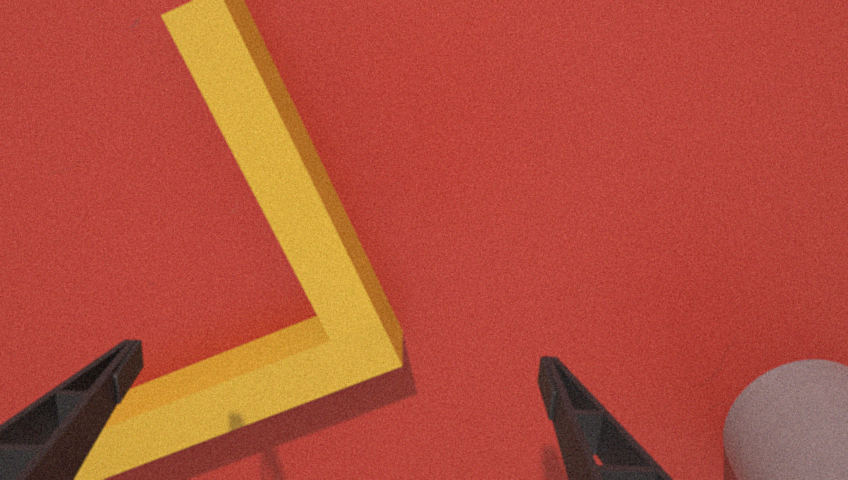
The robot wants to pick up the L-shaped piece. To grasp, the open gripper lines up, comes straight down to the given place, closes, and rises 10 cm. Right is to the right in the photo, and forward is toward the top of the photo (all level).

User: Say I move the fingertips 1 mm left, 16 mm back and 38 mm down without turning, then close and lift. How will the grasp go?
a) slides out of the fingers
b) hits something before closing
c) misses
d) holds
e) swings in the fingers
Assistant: c
